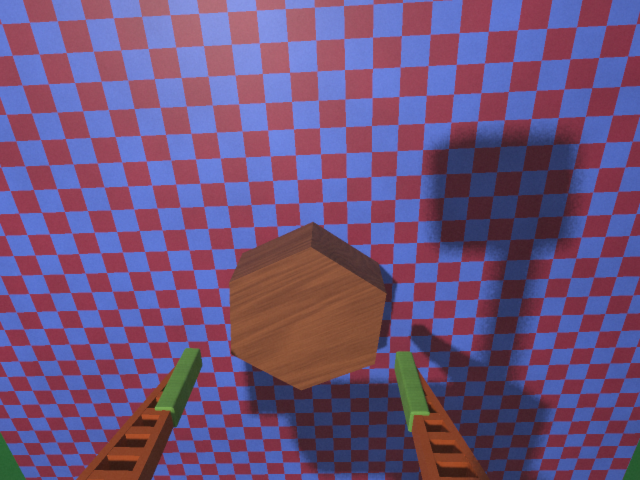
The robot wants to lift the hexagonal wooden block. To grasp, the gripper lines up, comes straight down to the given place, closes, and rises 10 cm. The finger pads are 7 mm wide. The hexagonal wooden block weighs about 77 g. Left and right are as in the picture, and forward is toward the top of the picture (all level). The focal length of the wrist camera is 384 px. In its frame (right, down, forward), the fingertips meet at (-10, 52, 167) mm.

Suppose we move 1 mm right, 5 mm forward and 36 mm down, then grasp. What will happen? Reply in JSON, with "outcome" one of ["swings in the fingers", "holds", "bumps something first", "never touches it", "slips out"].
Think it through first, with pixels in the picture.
Open fingertips: (222, 301) and (385, 303)
Their height above the table: 11 mm
Way in: clear.
The fingers overlap it by 19 mm from their tips.
Width at the pads: 70 mm
Once gripped, the pads press on it head-on.
Weight: about 77 g
Center of mass: (307, 307), 1 mm horizontally from the middle of where it's gripped
The pads can hold that.
Answer: {"outcome": "holds"}

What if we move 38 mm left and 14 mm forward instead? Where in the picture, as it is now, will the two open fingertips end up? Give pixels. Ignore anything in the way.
(107, 329) and (306, 332)

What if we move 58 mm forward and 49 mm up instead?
(116, 310) and (444, 315)

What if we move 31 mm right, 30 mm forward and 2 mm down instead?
(271, 295) and (477, 298)
